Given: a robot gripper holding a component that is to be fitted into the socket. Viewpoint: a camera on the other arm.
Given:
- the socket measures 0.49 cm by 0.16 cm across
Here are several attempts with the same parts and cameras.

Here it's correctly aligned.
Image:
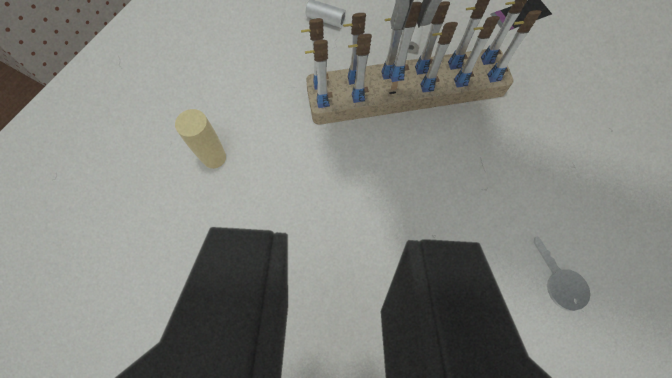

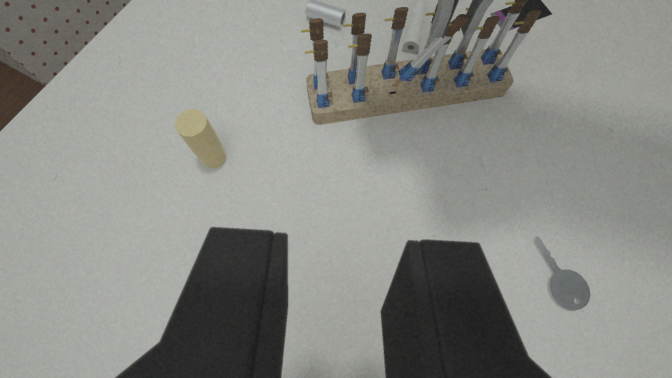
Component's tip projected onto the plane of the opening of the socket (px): x=392, y=92
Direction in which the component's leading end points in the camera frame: [-0.36, 0.25, 0.90]

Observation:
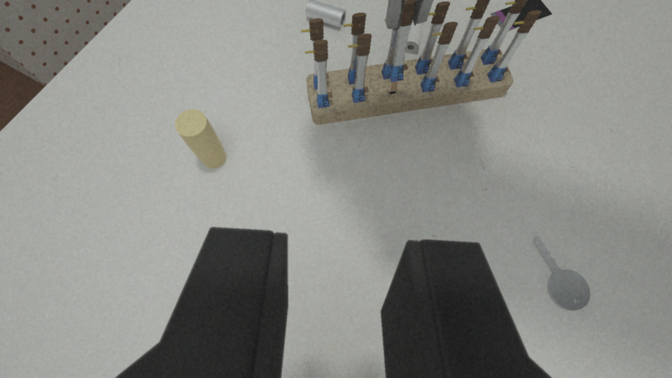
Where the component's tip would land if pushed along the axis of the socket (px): x=392, y=94
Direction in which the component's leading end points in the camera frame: [0.03, 0.37, 0.93]

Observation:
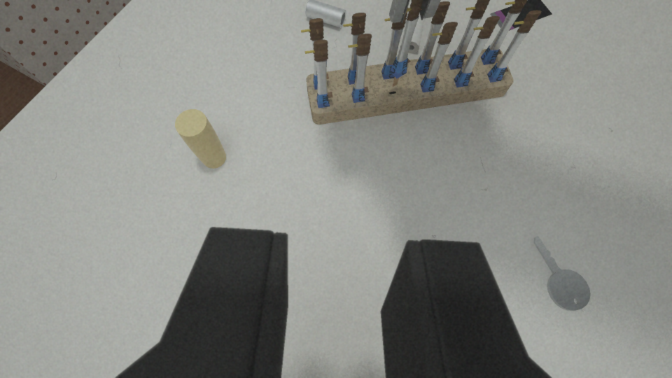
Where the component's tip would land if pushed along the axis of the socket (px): x=392, y=92
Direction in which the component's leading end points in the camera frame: [-0.02, 0.37, 0.93]

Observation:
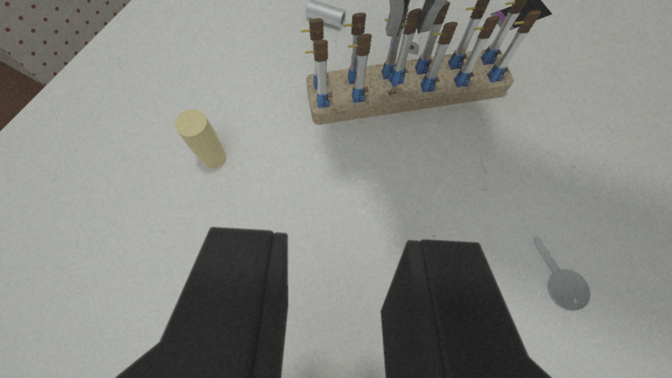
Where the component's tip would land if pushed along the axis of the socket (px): x=392, y=92
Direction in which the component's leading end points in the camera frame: [-0.02, 0.35, 0.94]

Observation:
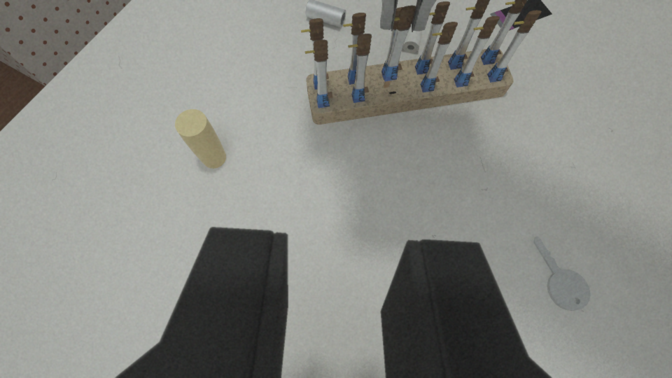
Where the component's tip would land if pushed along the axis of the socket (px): x=384, y=94
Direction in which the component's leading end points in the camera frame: [-0.03, 0.29, 0.96]

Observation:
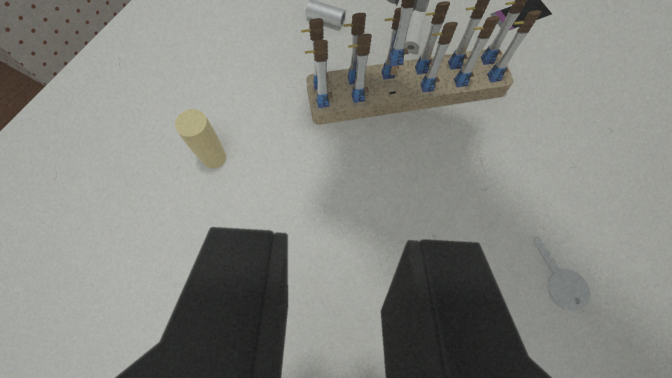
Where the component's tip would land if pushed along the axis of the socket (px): x=391, y=83
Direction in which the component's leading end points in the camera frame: [0.00, 0.35, 0.94]

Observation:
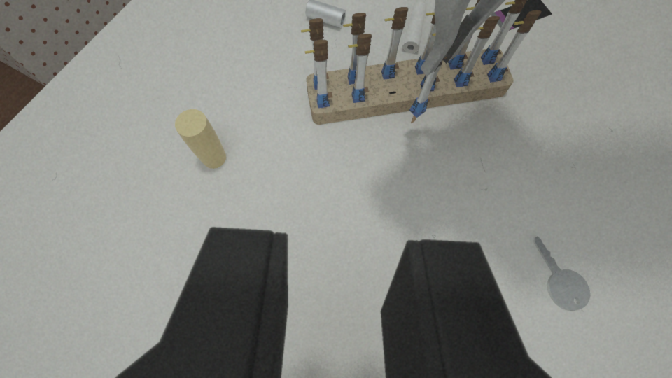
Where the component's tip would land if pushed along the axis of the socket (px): x=412, y=123
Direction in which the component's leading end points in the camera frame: [-0.02, 0.36, 0.93]
